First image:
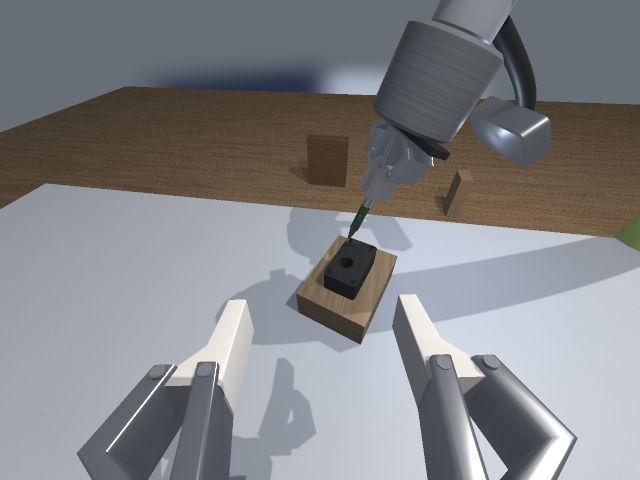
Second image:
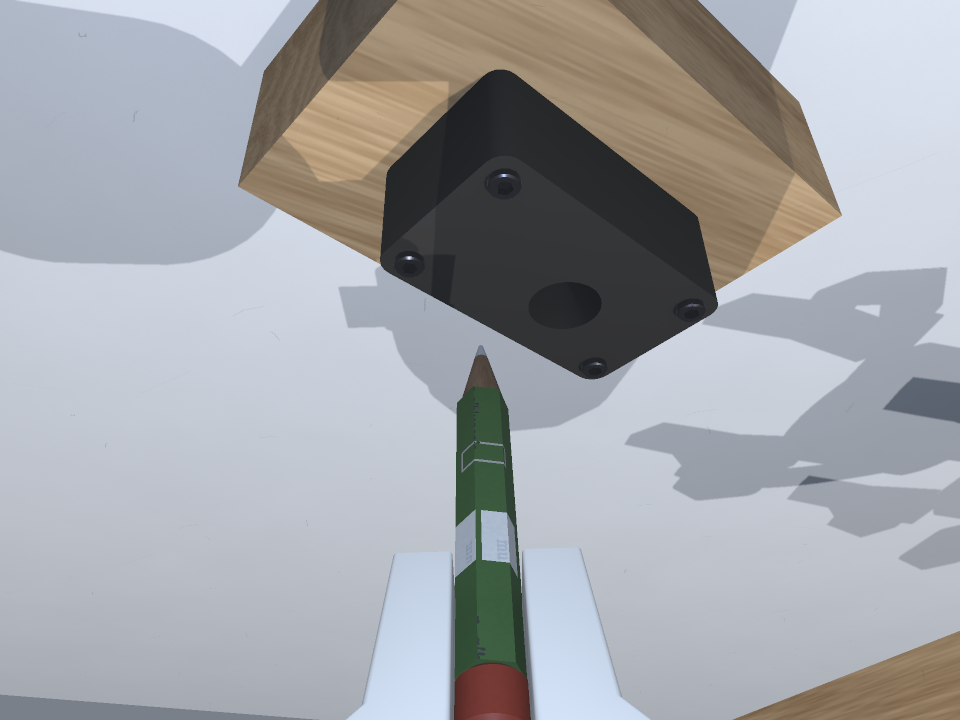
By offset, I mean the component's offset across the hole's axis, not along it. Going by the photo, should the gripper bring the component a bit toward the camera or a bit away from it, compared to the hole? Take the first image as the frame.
A bit toward the camera, 19.0 mm.
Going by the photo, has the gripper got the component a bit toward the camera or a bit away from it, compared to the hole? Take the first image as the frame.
A bit away from the camera, 19.0 mm.
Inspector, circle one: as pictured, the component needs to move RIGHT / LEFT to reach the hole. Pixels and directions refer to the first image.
Right
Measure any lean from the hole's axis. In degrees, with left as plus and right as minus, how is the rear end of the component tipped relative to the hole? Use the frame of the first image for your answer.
-19°
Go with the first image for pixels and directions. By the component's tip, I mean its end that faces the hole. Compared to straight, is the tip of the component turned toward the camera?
Yes
